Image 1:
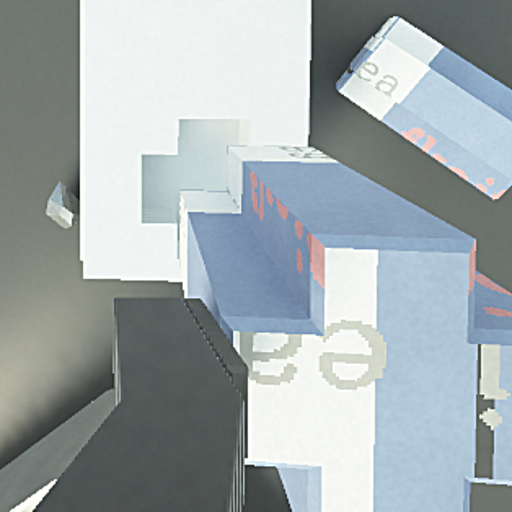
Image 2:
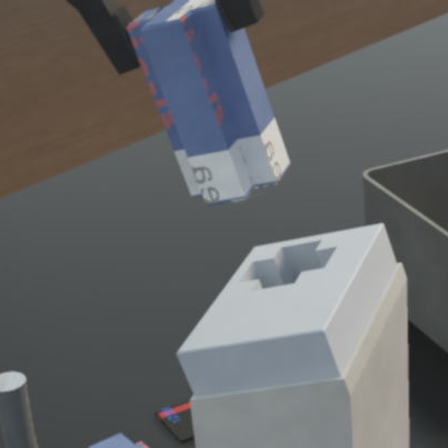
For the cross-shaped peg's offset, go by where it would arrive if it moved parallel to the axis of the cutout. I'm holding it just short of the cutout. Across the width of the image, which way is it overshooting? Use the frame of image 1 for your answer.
To the right.
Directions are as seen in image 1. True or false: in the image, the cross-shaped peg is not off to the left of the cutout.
True
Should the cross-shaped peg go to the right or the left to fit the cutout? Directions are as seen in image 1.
It should go to the left.
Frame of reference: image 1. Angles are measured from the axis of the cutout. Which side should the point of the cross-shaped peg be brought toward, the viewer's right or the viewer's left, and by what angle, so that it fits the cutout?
The viewer's left, 1.7°
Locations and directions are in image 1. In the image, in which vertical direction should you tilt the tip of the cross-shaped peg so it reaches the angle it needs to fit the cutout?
Up
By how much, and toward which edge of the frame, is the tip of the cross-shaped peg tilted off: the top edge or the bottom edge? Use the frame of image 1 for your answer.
1.6° toward the bottom edge
